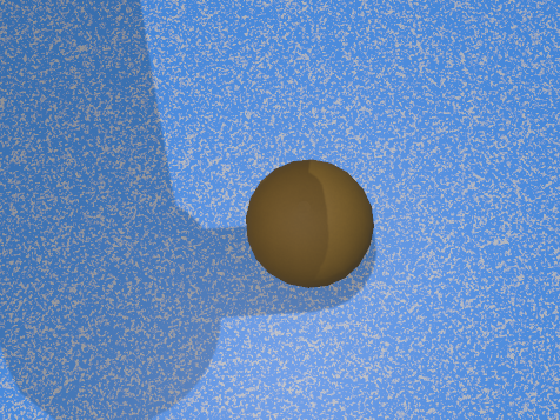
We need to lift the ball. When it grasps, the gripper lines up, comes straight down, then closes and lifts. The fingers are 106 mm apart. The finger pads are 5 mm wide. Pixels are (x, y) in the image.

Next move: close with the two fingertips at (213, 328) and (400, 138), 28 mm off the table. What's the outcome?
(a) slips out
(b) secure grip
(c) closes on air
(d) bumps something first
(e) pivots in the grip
b
